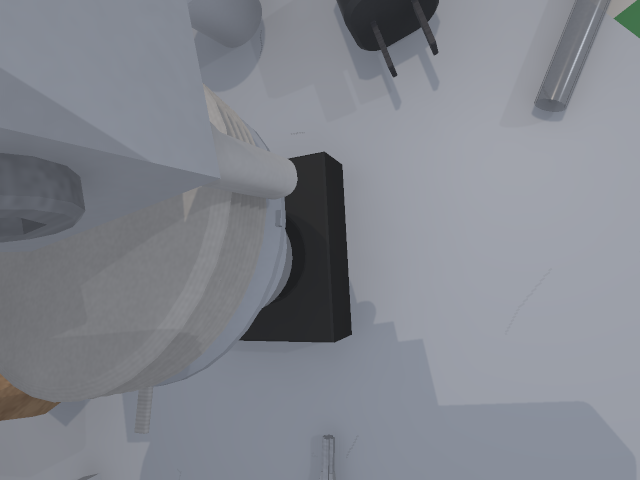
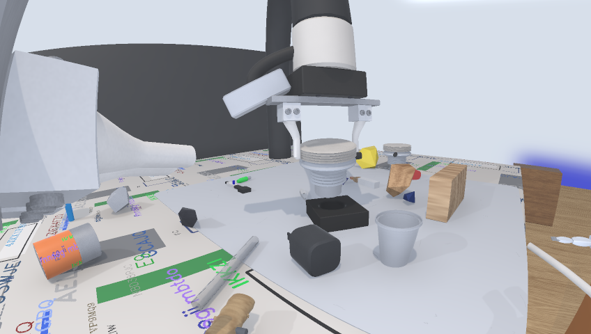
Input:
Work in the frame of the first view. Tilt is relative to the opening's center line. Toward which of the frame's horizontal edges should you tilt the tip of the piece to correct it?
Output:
Toward the top edge
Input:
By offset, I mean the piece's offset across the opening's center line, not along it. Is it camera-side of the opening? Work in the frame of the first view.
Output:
Yes.
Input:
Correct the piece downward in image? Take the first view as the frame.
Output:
No
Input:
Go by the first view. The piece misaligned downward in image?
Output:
Yes
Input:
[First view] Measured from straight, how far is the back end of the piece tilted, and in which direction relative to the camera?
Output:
2°, toward the camera
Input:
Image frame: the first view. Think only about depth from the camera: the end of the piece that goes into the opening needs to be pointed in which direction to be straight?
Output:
Toward the camera
